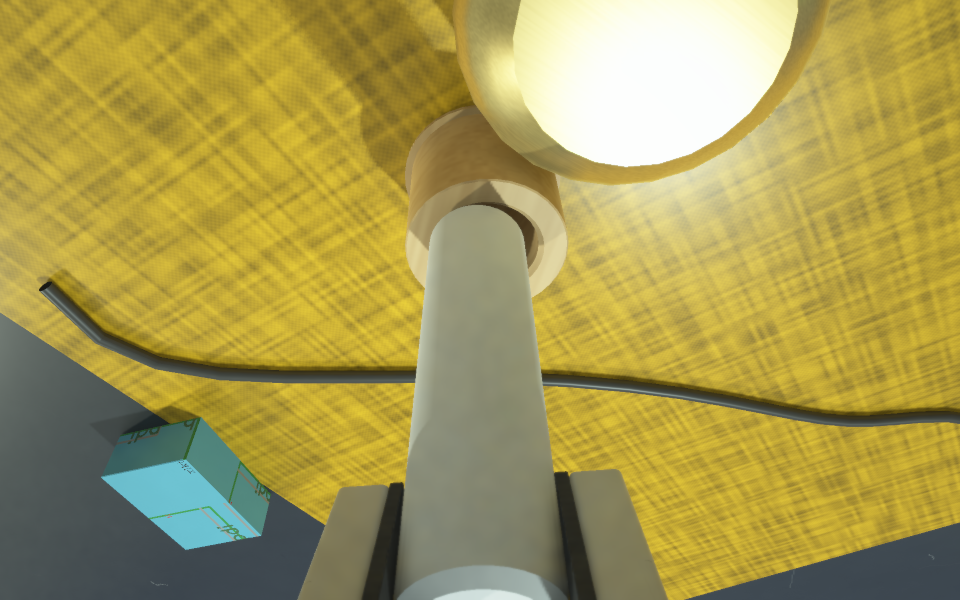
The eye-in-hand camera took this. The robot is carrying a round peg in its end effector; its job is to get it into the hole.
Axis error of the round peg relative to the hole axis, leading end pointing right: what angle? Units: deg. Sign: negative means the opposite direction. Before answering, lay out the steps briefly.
Leading end at (477, 243)
50 mm back along its center line: (478, 372)
If it were straight, that would be at (482, 393)
The difference has a component of 2.9 px left
At about 5.07 px/mm, that's 2.9 / 5.07 = 0.6 mm
Its rear end leans asin(0.6 / 50) = 1° that way, so its leading end points right
Answer: +1
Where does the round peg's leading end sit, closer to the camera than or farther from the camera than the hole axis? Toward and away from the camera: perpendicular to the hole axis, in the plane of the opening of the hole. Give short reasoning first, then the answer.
Leading end at (477, 243), hole at (486, 250)
Gap along the axis ≈ 1.3 mm
Pushed straight in, it lands at (476, 240)
Its miss has a component of 10.1 px closer to the camera
Scale that way ≈ 3.1 px/mm
Offset = 10.1 / 3.1 = 3.3 mm
Answer: closer
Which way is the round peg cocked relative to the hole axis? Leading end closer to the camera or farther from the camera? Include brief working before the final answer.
If it were straight, the round peg would be seen about 37° from end-on
It's seen about 30° from end-on
Its rear end leans 37 - 30 = 7° closer to the camera, so its leading end points farther from the camera
Answer: farther
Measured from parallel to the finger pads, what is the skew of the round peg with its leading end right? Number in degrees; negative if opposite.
+1
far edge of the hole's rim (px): (488, 289)
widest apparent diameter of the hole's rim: 104 px
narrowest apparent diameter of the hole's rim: 82 px
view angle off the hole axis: 37°
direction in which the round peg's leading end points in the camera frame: [-0.01, -0.57, 0.82]
